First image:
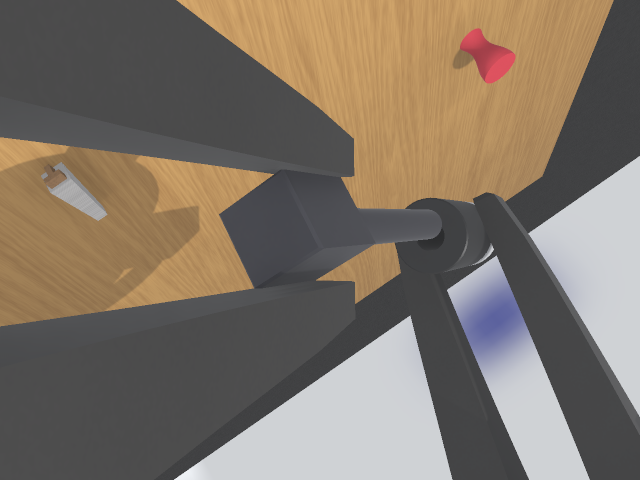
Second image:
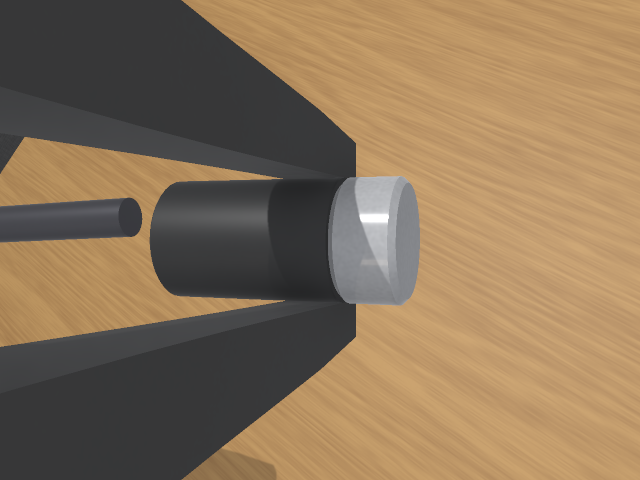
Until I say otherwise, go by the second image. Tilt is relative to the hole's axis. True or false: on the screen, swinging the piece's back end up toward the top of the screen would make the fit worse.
False
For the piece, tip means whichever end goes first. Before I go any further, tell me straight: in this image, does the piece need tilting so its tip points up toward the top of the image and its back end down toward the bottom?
No
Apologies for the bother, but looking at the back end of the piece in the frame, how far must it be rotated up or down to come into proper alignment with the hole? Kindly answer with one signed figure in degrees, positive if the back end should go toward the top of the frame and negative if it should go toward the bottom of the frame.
+2°
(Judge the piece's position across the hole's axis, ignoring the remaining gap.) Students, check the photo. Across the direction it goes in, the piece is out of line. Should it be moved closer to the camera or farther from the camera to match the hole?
Closer
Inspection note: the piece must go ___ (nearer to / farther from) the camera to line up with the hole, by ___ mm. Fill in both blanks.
Nearer to, 1.7 mm
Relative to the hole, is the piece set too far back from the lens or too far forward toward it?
Too far back from the lens, 1.7 mm.
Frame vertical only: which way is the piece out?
Toward the top
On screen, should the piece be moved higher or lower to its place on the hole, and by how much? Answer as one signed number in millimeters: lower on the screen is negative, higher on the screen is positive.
-4.0 mm
